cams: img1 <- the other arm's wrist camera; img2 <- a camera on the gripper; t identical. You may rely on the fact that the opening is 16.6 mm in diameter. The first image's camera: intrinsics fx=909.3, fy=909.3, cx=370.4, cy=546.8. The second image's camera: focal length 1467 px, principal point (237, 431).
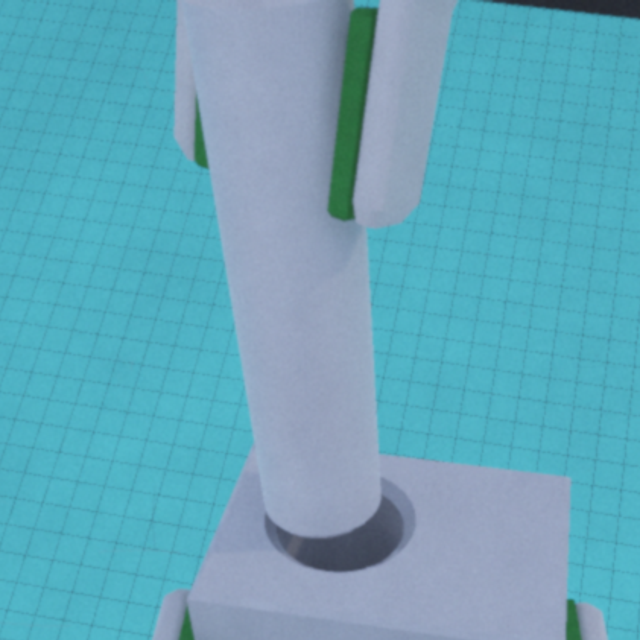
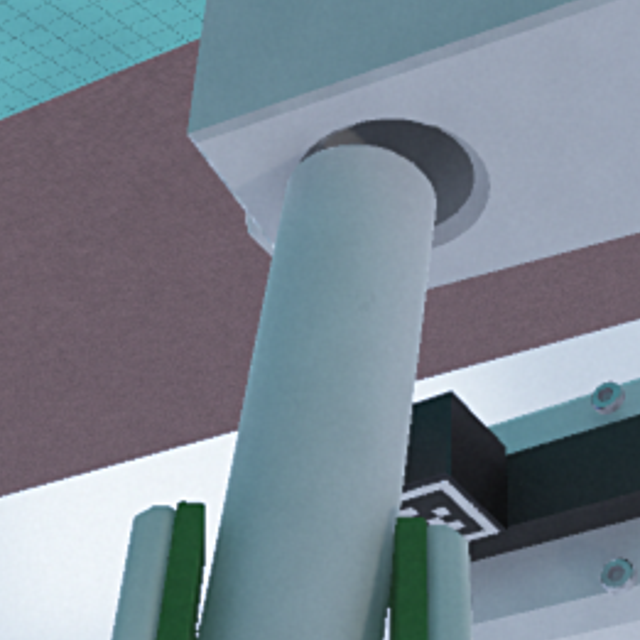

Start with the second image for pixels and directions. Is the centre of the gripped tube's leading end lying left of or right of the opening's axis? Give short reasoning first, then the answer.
Leading end at (361, 193), opening at (390, 190)
Gap along the axis ≈ 0.7 mm
Pushed straight in, it lands at (361, 188)
Its miss has a component of 29.0 px left
Scale that way ≈ 10.02 px/mm
Offset = 29.0 / 10.02 = 2.9 mm
Answer: Left
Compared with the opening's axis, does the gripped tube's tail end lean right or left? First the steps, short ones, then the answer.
Leading end at (361, 193)
30 mm back along its center line: (322, 439)
If it were straight, that would be at (349, 443)
The difference has a component of 27.3 px left
At about 11.31 px/mm, that's 27.3 / 11.31 = 2.4 mm
Its tail end leans asin(2.4 / 30) = 5° that way, so its leading end points right
Answer: Left
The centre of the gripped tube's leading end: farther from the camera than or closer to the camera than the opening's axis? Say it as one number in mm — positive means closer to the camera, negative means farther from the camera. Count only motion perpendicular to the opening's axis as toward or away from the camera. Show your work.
The second image: leading end at (361, 193), opening at (390, 190)
The first image: leading end at (323, 503), opening at (340, 517)
Let g be the gap along the axis, d the offset away from the second image's camera, and s the offset to the right in the second image
s ≈ -2.9 mm
In the second image it looks 0.3 mm out along the axis: 0.73 g + 0.69 d + 0.01 s = 0.3
In the first image it looks 1.8 mm out along the axis: 0.73 g - 0.54 d - 0.42 s = 1.8
Solving: g = 0.6 mm, d = -0.2 mm
Answer: 0.2
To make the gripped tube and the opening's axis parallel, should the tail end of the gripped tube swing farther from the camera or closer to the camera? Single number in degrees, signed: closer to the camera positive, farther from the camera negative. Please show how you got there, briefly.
If it were straight, the gripped tube would be seen about 47° from end-on
It's seen about 47° from end-on
Its tail end leans 47 - 47 = 0°
Answer: 0
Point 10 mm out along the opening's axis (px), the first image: (339, 457)
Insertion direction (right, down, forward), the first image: [-0.01, 0.71, 0.71]
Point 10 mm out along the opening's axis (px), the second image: (388, 266)
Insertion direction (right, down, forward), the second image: [0.08, -0.83, 0.55]
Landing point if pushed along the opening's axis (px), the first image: (323, 507)
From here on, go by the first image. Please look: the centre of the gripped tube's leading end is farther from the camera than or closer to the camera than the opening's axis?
Farther
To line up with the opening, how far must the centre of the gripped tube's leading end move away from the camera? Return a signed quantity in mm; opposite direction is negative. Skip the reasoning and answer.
-2.0
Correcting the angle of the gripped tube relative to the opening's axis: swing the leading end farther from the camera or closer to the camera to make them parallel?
Farther
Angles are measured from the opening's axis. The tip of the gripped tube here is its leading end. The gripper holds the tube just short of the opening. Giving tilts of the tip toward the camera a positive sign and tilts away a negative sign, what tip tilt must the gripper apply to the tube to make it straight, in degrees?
-3°
